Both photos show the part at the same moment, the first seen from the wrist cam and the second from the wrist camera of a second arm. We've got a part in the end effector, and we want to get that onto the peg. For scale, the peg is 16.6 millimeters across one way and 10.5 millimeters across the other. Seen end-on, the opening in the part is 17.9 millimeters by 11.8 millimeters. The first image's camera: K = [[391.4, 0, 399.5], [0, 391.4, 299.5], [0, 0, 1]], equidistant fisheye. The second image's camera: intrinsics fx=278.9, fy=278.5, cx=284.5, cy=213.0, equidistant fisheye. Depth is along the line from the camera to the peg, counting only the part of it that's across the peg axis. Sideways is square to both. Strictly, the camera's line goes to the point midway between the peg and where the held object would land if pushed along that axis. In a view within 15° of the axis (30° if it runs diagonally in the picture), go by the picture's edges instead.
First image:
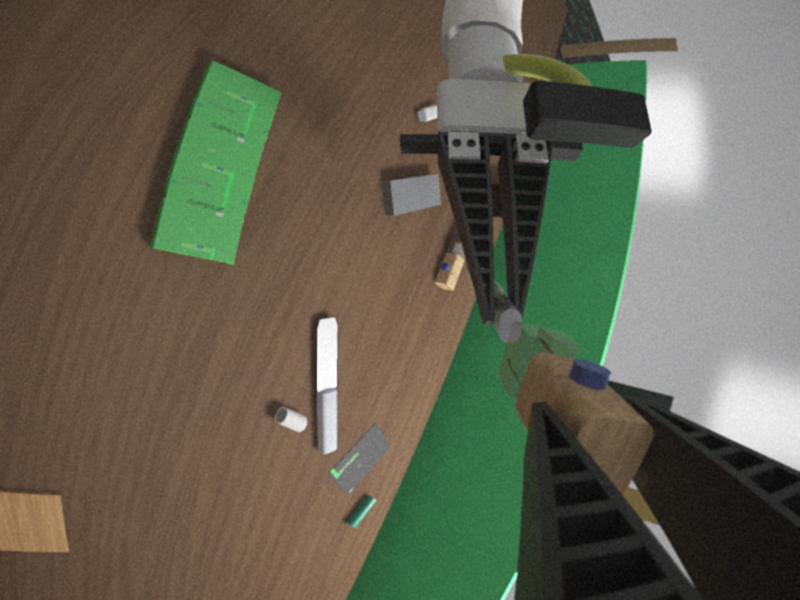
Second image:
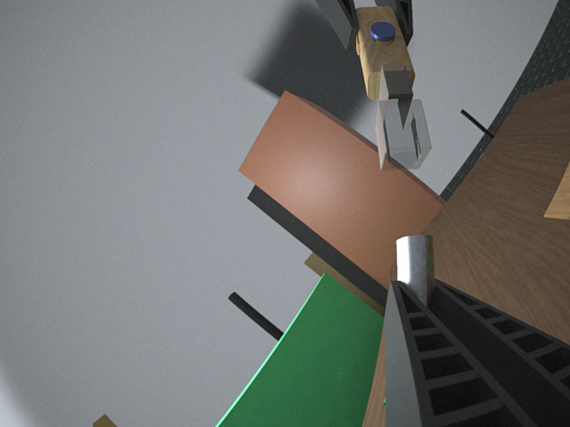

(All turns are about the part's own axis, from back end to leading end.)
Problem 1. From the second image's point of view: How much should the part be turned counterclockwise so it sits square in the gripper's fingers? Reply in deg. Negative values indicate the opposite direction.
-12.3

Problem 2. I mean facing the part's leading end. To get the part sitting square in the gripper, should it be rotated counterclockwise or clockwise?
Clockwise

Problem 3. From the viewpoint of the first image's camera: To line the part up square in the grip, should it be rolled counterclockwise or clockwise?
Counterclockwise

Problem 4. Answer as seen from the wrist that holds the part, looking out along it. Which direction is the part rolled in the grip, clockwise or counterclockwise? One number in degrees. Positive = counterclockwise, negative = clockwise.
-12.3
